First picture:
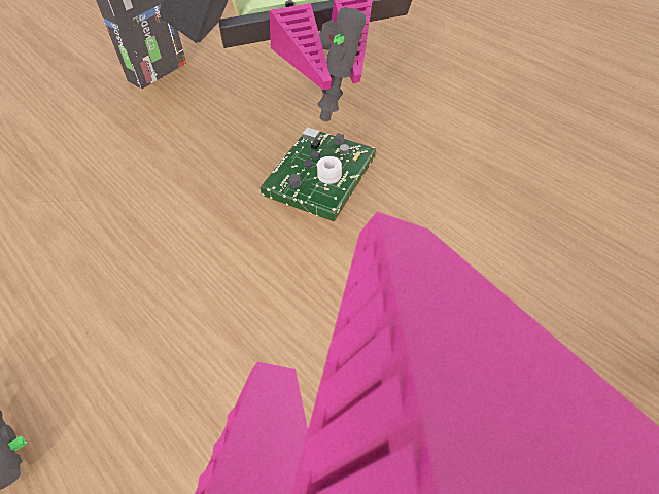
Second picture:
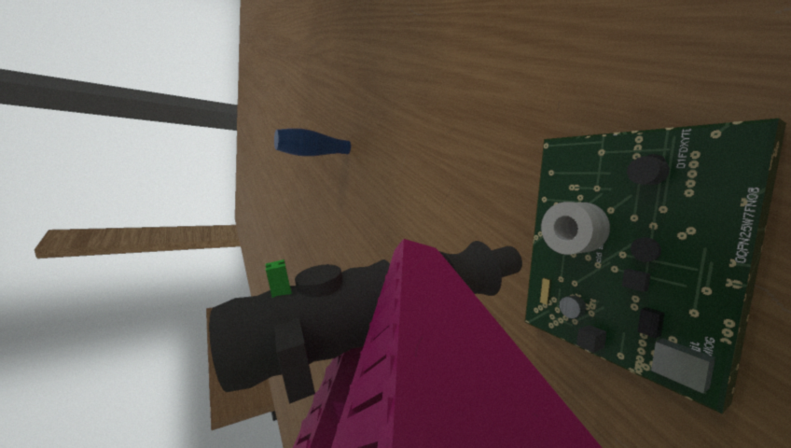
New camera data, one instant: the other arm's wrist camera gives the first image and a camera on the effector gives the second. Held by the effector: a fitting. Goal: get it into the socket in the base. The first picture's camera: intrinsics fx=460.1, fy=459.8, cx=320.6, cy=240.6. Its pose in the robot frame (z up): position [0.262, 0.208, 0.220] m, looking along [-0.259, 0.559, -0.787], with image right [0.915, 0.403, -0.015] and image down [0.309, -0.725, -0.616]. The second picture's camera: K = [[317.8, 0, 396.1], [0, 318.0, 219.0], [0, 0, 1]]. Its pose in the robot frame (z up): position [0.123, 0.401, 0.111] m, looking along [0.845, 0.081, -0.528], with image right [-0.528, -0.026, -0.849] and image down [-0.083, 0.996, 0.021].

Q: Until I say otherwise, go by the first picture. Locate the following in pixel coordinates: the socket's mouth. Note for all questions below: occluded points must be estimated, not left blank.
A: (329, 164)
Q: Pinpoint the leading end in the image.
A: (324, 118)
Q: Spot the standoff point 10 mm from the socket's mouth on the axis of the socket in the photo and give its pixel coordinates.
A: (329, 152)
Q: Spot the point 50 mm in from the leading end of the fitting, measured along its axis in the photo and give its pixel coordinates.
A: (347, 35)
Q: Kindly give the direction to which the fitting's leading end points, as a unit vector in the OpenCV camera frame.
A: [-0.22, 0.68, 0.70]
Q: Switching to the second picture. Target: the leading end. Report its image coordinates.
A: (512, 259)
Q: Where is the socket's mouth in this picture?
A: (565, 228)
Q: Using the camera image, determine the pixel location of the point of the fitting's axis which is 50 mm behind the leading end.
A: (291, 326)
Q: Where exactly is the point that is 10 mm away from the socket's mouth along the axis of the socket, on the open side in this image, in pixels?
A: (544, 229)
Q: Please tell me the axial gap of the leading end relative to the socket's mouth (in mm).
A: 29.9 mm
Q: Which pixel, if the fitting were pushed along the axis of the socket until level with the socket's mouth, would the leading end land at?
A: (581, 249)
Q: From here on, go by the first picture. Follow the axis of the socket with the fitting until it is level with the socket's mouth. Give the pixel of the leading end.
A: (325, 156)
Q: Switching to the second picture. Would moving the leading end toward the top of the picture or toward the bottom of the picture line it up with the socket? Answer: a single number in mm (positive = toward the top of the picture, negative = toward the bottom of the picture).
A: +6.6
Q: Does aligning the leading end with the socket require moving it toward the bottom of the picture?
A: No
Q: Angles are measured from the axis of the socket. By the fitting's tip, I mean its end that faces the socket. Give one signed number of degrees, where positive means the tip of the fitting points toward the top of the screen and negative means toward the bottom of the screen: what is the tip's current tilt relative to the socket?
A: 9
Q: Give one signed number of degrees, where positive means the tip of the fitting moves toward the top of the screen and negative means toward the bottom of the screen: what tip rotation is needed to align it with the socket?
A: -9
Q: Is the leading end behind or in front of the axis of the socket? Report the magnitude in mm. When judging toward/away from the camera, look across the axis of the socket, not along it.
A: In front, 3.8 mm
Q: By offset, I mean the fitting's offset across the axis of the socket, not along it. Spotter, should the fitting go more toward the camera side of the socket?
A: No
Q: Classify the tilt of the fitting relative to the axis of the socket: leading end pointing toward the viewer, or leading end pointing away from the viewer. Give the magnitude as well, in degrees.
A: Toward, 13°
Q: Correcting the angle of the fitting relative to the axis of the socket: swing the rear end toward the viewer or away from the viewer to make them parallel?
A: Toward
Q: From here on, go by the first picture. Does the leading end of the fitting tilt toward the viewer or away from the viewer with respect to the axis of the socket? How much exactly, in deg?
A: Toward, 6°
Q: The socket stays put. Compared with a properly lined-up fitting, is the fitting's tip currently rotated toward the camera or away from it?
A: The tip is rotated 6° toward the camera.
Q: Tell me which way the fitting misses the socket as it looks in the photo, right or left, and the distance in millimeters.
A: Left, 2.5 millimeters
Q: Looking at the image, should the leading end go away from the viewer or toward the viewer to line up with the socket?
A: Toward
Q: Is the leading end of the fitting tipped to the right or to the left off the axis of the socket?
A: Left
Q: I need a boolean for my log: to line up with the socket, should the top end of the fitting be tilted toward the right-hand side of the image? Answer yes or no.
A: no
